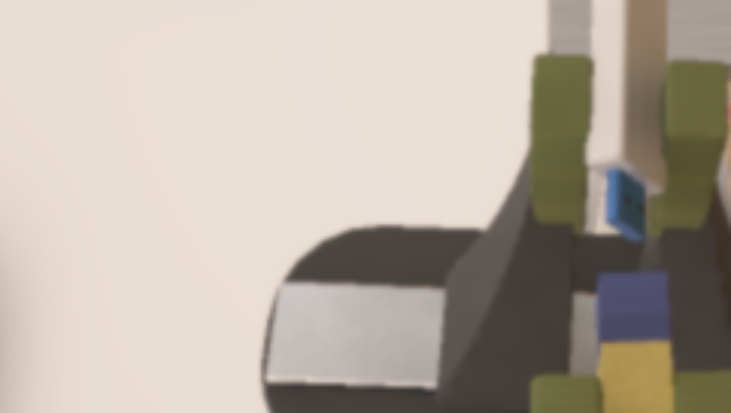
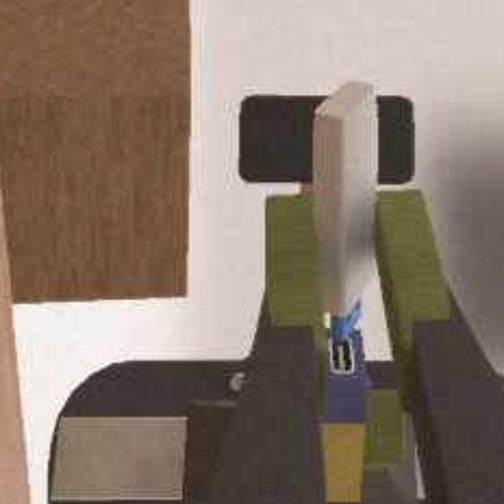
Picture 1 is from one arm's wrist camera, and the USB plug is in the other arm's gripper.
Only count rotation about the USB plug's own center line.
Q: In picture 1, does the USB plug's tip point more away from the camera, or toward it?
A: toward

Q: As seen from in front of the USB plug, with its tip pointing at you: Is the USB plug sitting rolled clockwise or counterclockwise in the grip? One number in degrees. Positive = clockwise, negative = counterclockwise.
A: -30
